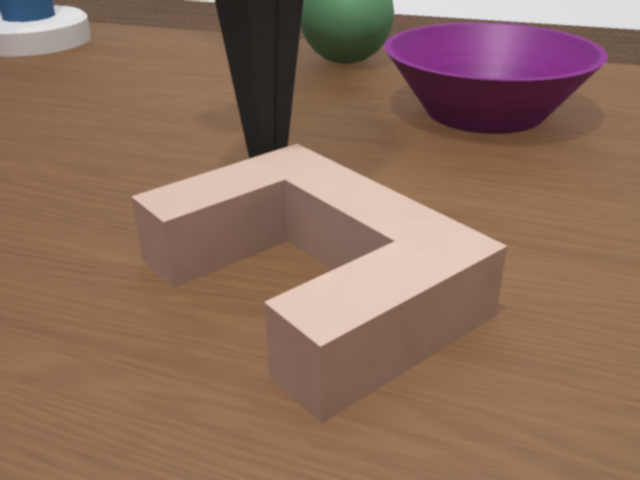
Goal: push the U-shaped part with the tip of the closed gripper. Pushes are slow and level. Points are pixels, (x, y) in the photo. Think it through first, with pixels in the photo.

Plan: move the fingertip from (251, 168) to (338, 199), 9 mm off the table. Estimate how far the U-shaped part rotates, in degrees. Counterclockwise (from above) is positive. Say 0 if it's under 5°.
Center of mass: (322, 246)
Looking along the push, its line passes 40 mm left of the center of mass.
Pushing on the left turns it clockwise.
Answer: -14
